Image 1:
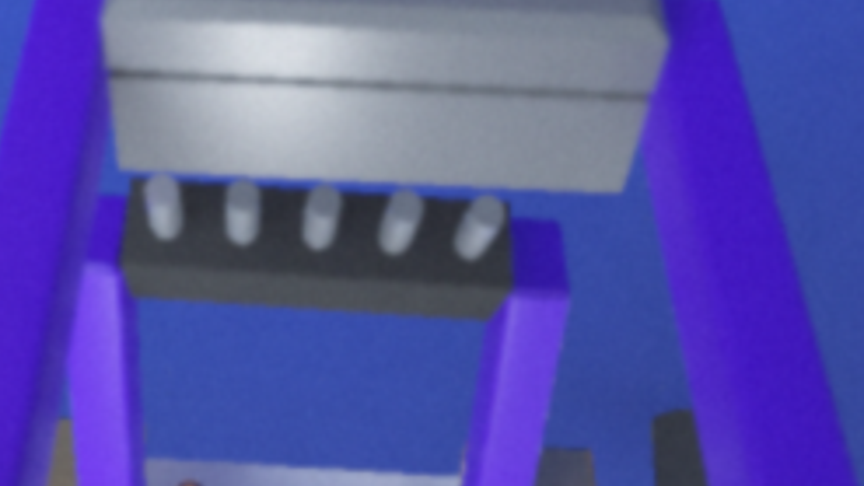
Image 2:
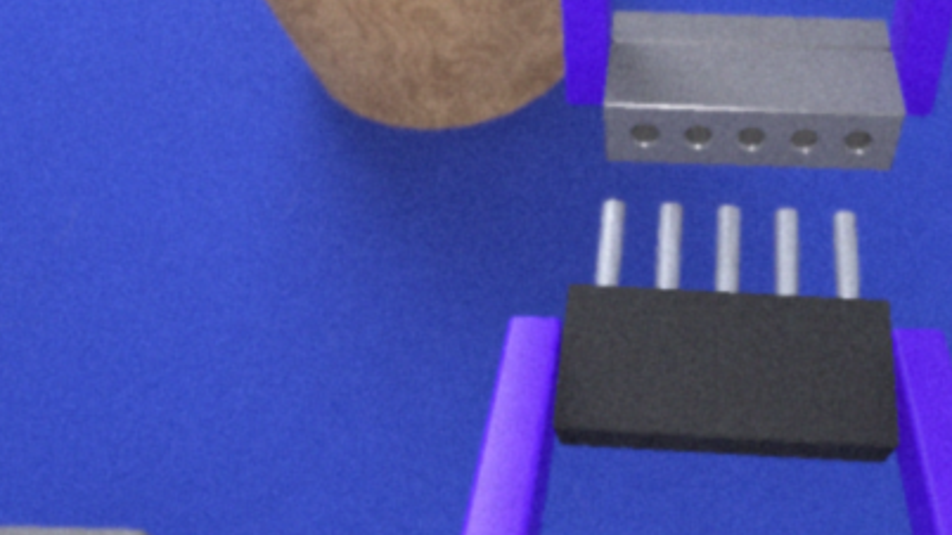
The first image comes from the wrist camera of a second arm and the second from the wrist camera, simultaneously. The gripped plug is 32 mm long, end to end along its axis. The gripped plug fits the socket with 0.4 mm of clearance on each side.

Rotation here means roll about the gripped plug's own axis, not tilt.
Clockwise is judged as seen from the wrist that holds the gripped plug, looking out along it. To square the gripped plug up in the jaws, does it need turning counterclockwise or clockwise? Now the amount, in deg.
0 degrees
